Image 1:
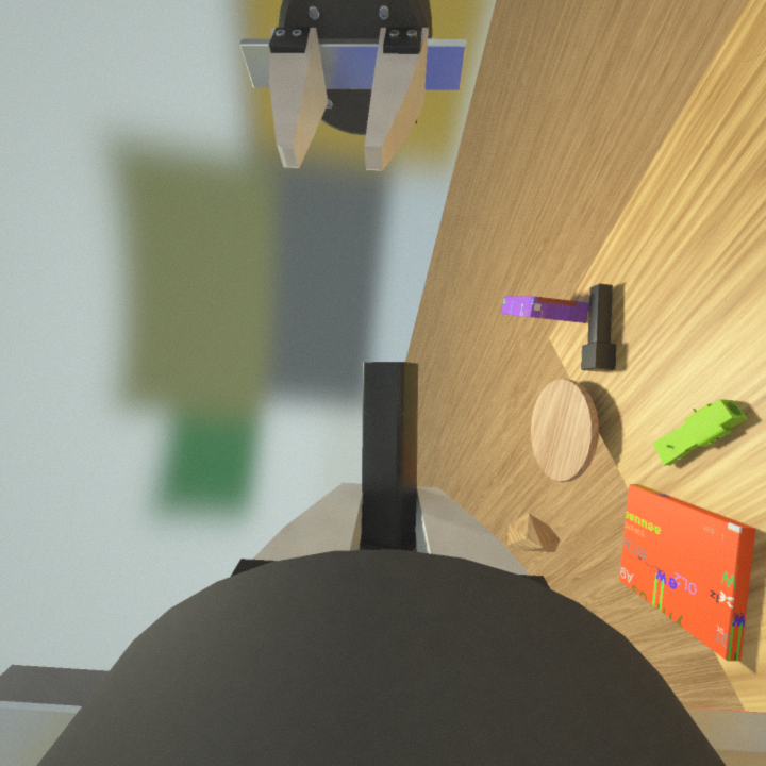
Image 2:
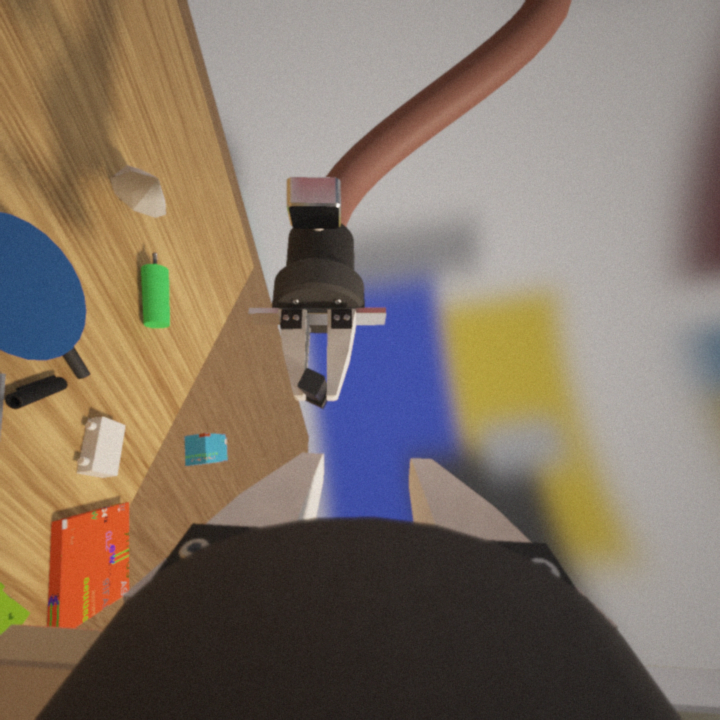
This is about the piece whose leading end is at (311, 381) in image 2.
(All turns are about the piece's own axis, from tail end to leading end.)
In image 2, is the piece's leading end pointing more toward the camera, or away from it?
Toward
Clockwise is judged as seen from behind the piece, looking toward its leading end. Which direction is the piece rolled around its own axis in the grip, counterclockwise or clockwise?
Counterclockwise
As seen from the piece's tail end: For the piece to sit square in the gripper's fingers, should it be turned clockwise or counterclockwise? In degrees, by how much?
Clockwise, 26.1°
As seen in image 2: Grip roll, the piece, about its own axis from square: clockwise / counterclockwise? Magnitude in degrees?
Clockwise, 26.1°
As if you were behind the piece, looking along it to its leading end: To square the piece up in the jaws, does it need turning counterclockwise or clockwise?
Clockwise
